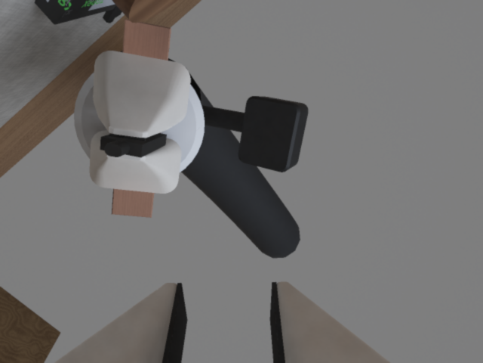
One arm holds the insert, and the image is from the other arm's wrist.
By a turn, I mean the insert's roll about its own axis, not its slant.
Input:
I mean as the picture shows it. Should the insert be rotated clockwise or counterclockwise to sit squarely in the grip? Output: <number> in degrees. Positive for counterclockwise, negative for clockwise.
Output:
0

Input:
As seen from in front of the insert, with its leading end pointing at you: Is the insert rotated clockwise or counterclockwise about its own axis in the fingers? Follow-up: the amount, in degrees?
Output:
0°
